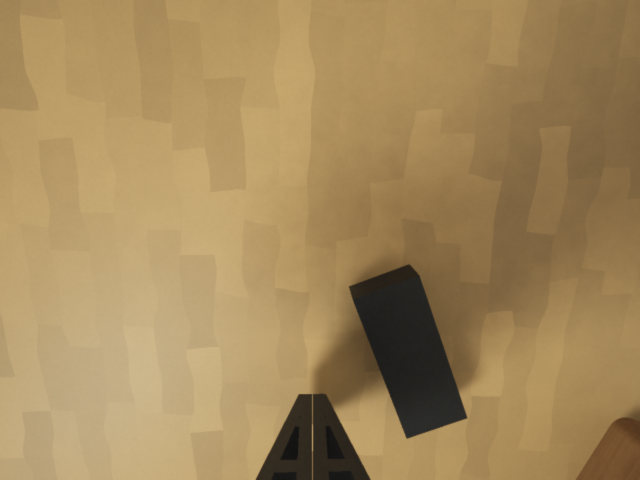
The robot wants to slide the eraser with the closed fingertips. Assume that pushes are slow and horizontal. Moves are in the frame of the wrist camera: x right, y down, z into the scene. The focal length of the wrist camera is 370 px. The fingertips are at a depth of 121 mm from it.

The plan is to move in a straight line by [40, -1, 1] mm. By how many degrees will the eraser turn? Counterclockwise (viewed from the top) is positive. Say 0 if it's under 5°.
34

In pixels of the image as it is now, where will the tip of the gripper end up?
[433, 409]

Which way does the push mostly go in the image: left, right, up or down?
right

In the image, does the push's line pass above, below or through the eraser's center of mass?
Below it
